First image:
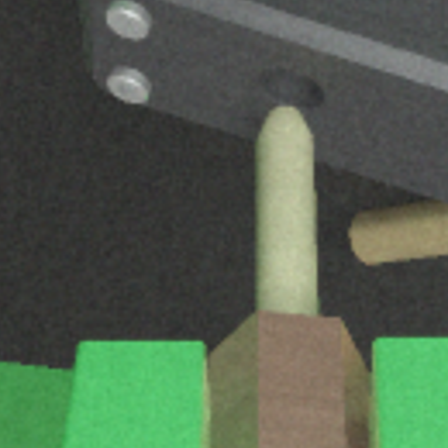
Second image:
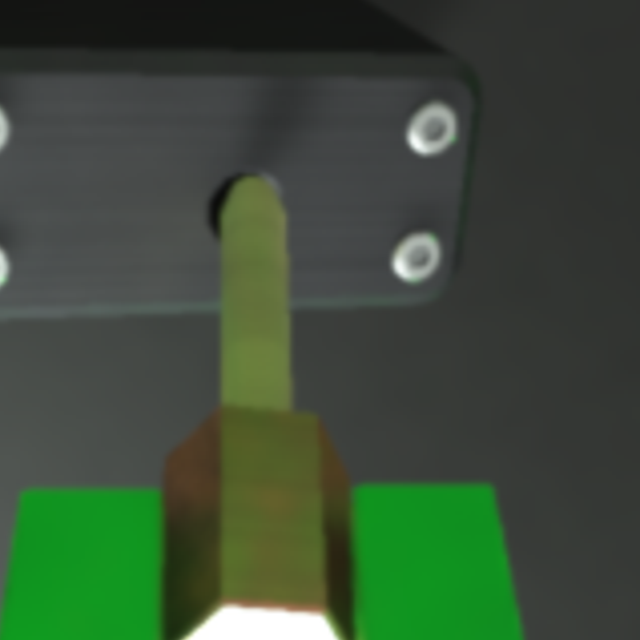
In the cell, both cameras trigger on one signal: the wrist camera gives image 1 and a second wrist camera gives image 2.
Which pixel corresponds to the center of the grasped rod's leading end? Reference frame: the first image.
[284, 121]
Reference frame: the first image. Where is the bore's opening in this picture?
[291, 90]
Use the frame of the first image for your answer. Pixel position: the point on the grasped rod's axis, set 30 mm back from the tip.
[288, 347]
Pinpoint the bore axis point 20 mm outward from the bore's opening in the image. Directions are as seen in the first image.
[228, 270]
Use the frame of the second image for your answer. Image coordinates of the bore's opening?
[245, 210]
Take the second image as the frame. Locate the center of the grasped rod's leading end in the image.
[253, 195]
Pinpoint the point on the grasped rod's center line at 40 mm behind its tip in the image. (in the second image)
[259, 551]
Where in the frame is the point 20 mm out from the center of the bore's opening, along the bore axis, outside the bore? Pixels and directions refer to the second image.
[325, 291]
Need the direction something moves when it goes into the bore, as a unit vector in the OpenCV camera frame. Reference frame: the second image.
[-0.34, -0.51, 0.79]
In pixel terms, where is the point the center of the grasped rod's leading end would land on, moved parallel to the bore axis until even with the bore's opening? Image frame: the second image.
[245, 187]
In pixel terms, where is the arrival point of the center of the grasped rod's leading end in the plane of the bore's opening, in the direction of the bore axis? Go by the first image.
[291, 102]
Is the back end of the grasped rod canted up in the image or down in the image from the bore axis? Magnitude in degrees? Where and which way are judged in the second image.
Down, 19°
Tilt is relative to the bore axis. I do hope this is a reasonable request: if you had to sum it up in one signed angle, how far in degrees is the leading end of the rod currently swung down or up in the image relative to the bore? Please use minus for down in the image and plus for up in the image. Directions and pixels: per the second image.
+19°
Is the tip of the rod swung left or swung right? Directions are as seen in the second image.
It's swung right.
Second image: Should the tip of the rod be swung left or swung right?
It should be swung left.
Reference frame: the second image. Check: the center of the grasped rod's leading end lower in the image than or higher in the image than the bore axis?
Higher
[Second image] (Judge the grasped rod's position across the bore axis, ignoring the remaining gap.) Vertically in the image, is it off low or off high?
High
